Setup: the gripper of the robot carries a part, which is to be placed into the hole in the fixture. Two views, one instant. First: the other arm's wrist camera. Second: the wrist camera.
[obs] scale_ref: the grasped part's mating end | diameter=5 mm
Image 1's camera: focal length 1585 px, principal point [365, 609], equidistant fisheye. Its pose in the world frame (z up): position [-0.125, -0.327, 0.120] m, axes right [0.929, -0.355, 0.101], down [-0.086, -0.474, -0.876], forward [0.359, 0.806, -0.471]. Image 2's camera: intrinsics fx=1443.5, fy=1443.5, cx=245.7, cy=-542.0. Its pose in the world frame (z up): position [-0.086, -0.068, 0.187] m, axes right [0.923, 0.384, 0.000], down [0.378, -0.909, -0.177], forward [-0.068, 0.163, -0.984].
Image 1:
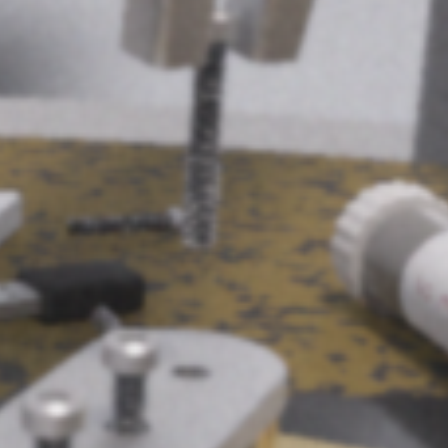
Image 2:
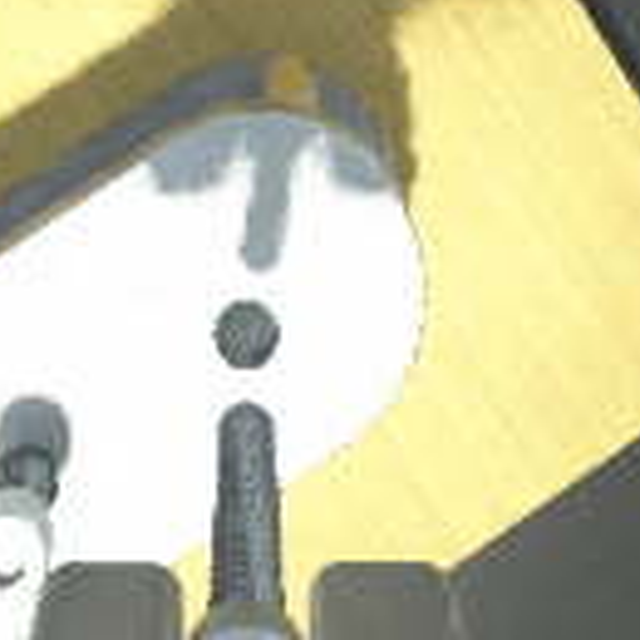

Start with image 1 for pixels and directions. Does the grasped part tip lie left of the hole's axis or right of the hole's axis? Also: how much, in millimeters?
0 mm
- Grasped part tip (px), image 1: [197, 243]
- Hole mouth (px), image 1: [190, 372]
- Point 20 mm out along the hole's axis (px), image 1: [199, 239]
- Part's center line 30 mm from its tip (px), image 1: [212, 32]
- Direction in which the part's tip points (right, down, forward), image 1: [-0.10, 0.88, 0.47]
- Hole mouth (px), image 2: [246, 335]
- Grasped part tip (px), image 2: [246, 431]
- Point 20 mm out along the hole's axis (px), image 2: [246, 442]
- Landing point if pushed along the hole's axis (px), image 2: [246, 330]
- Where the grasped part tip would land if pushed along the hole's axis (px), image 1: [189, 371]
